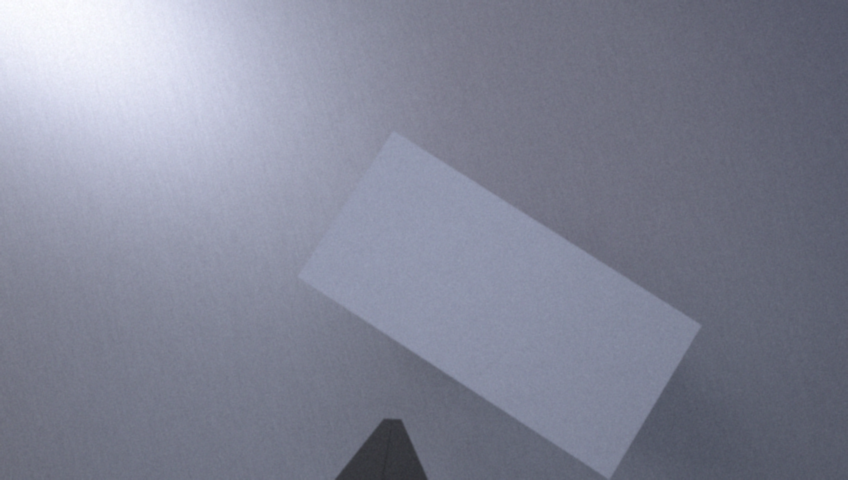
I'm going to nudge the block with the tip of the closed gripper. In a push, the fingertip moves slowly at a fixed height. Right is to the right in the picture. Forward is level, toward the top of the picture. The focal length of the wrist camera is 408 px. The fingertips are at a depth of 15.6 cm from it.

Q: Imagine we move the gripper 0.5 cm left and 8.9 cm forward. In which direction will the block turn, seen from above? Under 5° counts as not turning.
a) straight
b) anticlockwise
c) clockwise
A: c

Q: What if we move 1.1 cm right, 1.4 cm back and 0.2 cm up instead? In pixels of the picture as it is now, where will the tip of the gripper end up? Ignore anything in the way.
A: [420, 468]

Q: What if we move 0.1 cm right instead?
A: [394, 427]
